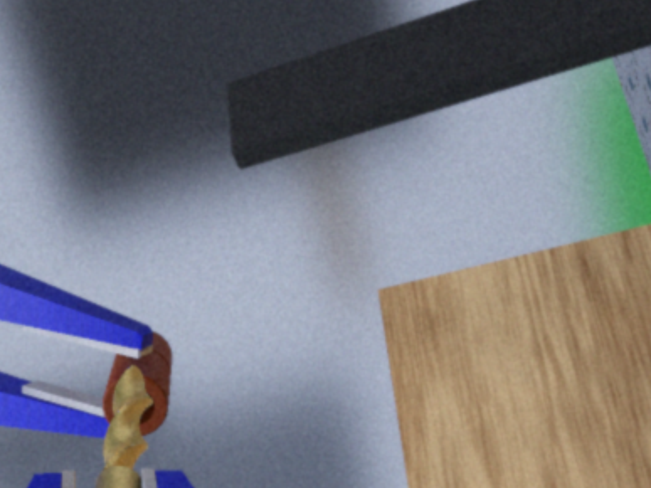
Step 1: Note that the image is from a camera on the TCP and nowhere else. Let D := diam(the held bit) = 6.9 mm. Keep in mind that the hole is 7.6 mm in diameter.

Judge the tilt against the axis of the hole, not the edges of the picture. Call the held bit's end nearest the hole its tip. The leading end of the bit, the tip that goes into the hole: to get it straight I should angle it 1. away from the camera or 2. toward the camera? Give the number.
1

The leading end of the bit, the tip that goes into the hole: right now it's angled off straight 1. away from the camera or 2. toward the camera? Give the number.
2

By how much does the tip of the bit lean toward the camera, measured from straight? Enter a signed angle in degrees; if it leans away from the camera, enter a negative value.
4°

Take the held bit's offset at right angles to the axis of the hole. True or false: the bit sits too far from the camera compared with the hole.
False

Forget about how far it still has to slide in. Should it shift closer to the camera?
No
